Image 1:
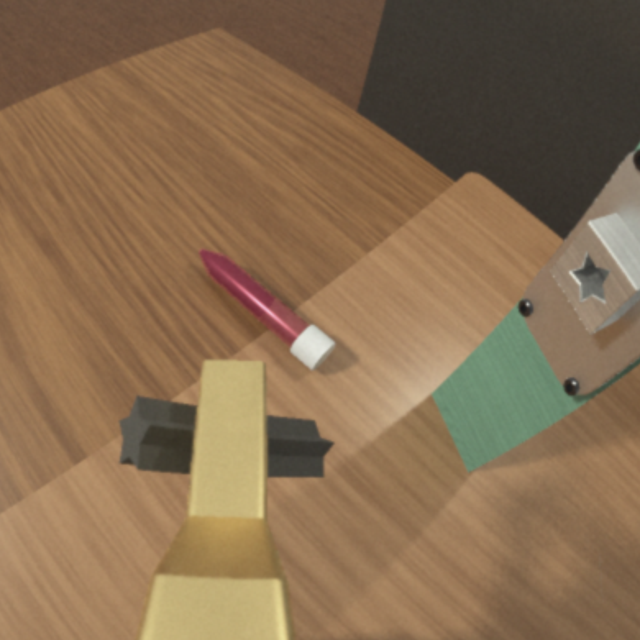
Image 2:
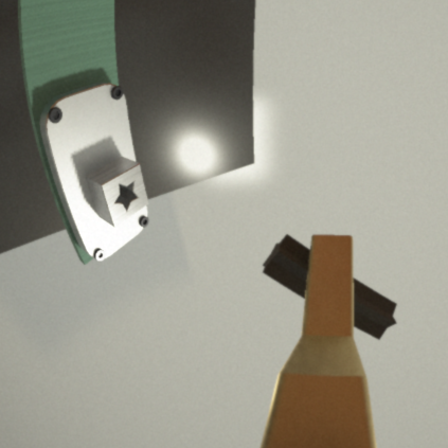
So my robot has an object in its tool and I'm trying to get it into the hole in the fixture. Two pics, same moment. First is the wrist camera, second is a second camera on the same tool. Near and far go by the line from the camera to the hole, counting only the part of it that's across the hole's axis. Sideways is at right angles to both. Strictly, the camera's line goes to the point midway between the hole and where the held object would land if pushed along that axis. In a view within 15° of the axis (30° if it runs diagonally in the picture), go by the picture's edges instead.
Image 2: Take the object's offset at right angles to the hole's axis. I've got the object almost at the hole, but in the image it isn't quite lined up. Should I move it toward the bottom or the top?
bottom
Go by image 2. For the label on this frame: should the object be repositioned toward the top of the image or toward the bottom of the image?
Bottom
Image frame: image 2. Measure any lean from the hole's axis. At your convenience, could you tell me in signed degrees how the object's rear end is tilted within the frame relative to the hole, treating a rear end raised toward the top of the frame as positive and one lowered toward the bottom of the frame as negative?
-14°
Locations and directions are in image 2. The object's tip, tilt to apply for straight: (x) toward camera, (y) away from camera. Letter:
y
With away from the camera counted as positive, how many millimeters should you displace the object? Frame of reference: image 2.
17.6 mm
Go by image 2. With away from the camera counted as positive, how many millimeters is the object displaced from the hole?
-17.6 mm
